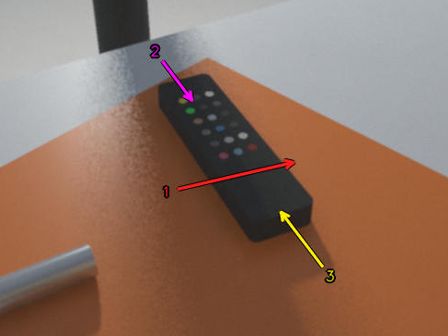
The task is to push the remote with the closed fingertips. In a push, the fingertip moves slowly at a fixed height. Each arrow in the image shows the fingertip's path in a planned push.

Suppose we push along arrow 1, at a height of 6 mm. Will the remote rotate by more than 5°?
Yes
